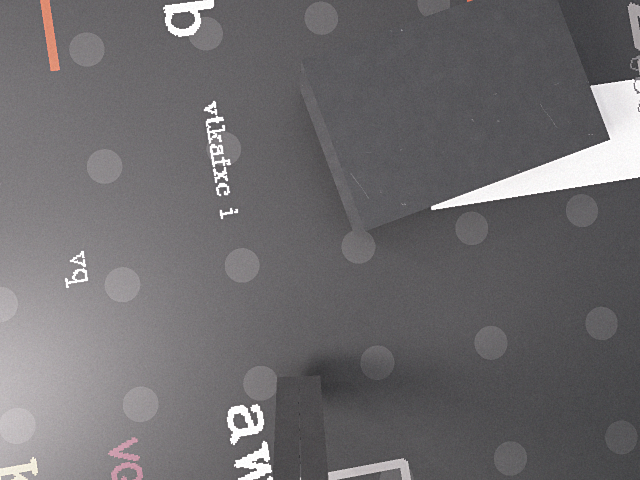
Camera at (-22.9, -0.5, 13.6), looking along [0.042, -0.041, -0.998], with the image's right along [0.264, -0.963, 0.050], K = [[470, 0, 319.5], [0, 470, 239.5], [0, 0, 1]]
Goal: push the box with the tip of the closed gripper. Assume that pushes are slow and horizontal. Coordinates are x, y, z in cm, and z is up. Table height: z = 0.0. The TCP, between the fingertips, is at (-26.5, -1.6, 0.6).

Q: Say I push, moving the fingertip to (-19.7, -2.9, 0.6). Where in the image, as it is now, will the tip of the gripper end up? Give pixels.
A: (408, 168)

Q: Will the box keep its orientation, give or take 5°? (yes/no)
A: no
